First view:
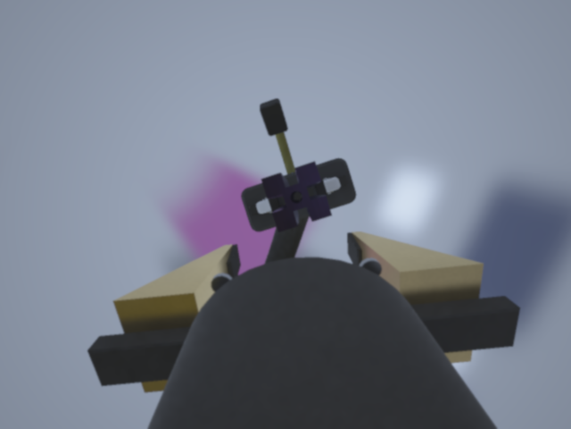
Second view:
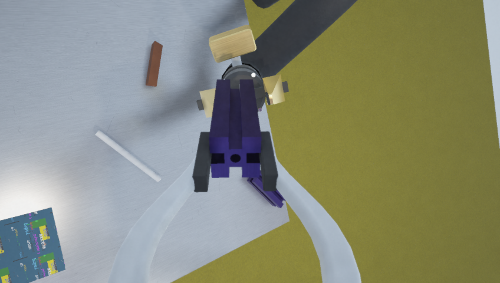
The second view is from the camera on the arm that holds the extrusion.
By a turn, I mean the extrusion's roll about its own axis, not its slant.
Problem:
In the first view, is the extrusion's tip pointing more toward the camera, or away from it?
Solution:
toward
